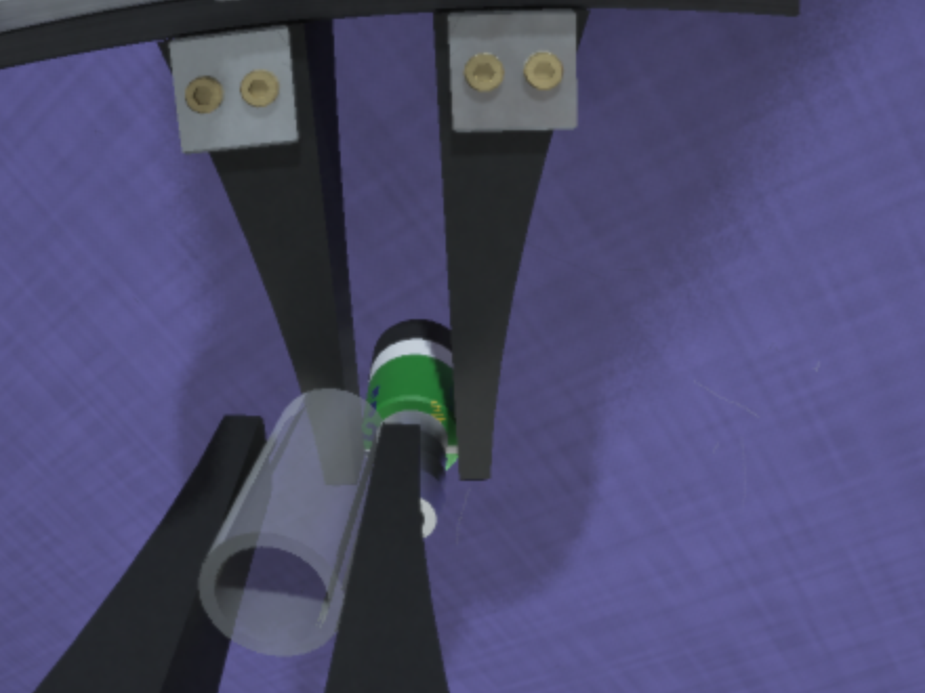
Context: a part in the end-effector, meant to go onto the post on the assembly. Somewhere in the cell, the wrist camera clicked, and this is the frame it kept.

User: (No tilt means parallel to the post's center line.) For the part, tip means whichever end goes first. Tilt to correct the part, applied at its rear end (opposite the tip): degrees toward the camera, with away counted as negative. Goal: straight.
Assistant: -9°
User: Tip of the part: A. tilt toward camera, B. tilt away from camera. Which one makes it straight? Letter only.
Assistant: A
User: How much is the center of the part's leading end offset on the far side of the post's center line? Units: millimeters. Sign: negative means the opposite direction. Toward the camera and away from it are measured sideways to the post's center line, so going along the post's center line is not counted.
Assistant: -15.6
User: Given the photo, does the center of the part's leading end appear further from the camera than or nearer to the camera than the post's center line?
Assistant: Nearer
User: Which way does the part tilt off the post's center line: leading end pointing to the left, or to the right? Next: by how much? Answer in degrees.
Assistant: Right, 4°
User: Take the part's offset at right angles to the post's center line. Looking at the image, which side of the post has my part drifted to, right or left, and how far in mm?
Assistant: Left, 12.8 mm
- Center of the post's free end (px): (404, 518)
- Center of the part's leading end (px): (332, 440)
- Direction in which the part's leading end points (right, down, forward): [0.03, -0.53, 0.85]
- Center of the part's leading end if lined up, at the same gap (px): (403, 529)
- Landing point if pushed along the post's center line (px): (334, 430)
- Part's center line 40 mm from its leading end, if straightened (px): (295, 638)
